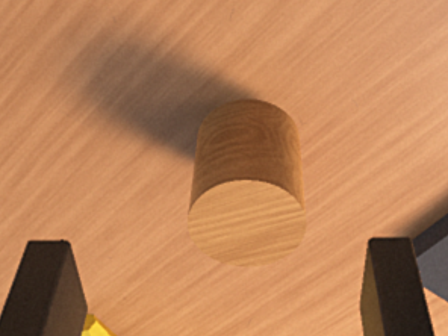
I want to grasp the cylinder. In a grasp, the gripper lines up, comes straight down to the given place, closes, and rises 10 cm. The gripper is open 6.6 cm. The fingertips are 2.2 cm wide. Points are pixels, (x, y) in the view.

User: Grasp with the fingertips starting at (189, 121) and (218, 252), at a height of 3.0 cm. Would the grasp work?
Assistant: Yes
